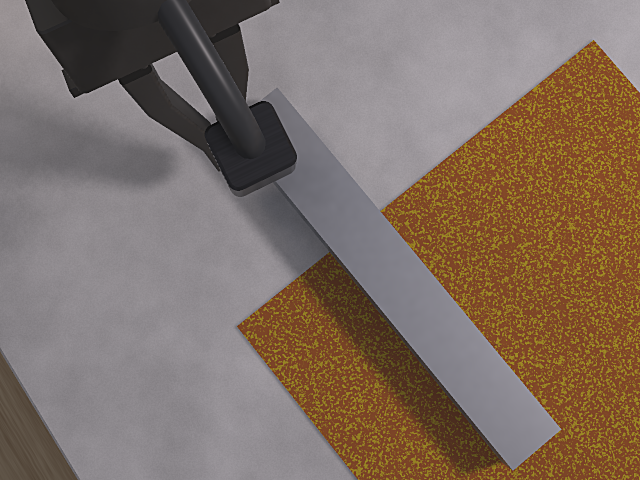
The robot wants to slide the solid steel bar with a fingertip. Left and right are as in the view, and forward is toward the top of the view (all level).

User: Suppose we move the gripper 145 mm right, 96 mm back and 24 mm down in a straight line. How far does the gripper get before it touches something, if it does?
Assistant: About 61 mm
